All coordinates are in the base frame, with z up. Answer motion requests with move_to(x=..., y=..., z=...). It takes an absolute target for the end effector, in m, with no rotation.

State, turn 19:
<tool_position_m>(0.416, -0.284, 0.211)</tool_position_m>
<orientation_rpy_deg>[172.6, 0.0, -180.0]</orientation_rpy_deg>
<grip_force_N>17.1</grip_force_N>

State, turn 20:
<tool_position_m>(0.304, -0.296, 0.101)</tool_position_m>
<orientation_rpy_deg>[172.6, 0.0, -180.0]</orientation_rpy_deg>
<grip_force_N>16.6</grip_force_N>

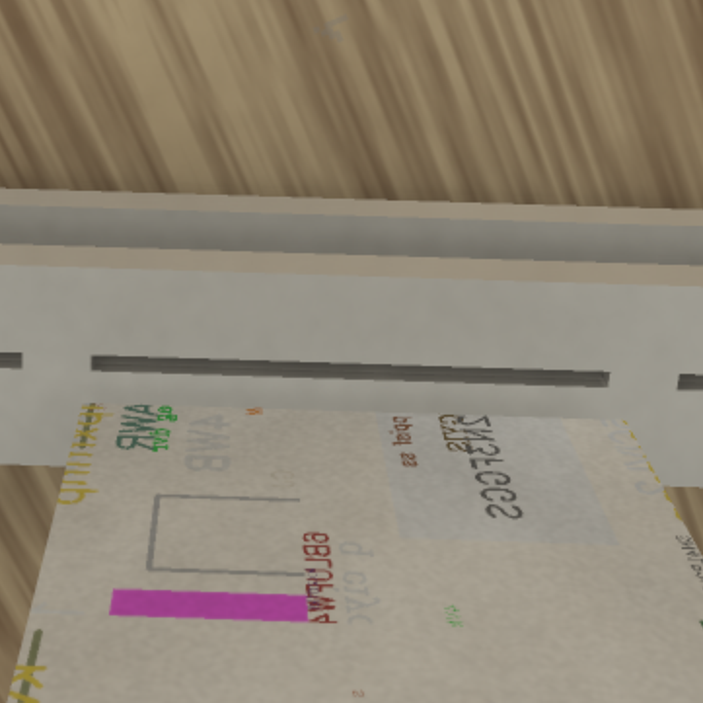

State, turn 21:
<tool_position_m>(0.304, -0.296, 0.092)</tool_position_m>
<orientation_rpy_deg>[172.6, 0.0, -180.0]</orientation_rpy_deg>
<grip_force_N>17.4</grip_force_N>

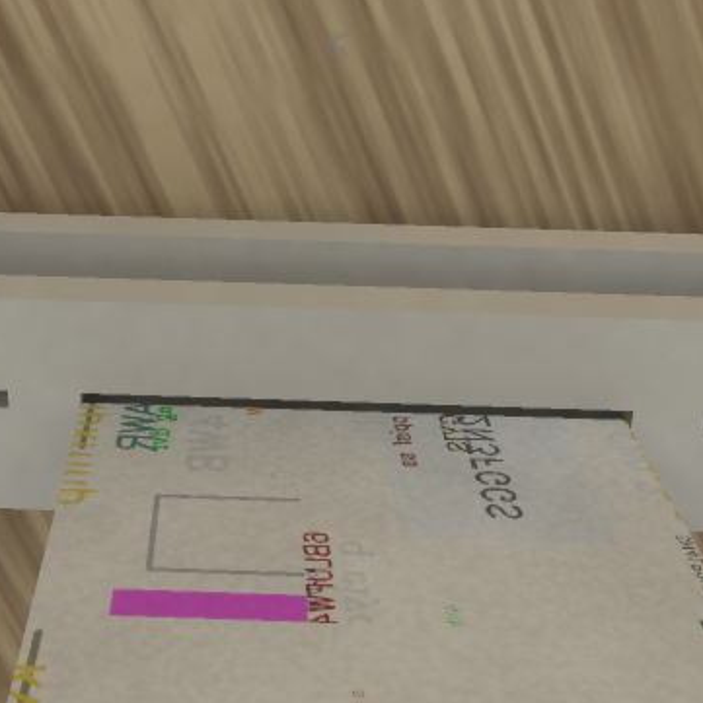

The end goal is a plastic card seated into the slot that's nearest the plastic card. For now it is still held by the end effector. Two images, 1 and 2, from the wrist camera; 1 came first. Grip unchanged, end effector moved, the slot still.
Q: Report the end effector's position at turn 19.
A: (0.416, -0.284, 0.211)

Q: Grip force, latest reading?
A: 17.4 N

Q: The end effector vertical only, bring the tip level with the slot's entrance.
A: move_to(x=0.304, y=-0.296, z=0.092)
